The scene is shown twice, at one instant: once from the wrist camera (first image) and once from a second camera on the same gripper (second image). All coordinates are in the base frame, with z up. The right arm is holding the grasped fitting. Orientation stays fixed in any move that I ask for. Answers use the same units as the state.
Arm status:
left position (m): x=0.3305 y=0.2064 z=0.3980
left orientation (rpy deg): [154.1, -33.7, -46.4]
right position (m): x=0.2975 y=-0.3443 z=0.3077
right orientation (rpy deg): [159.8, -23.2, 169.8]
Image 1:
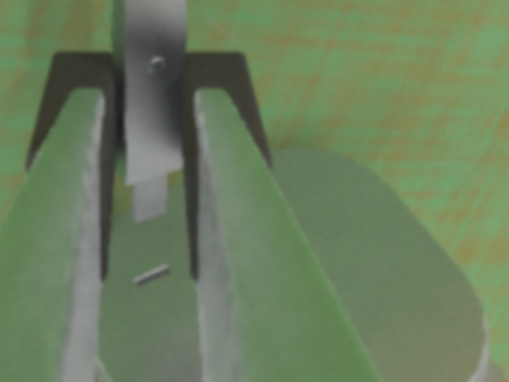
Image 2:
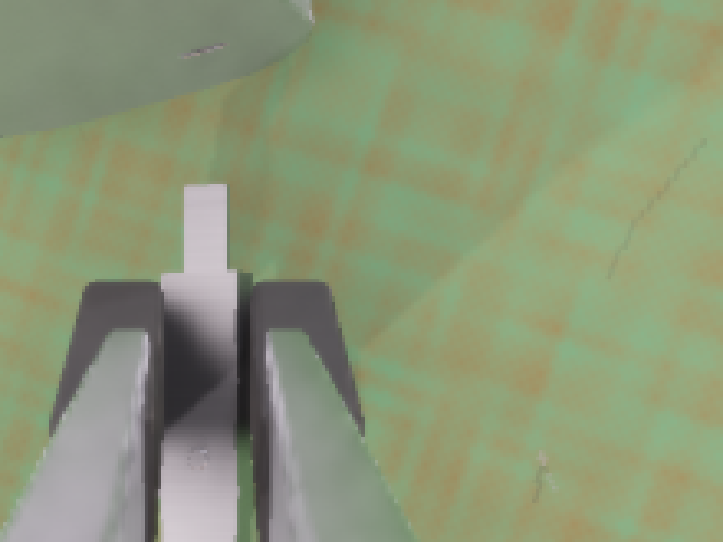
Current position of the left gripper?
x=0.3305 y=0.2064 z=0.3980
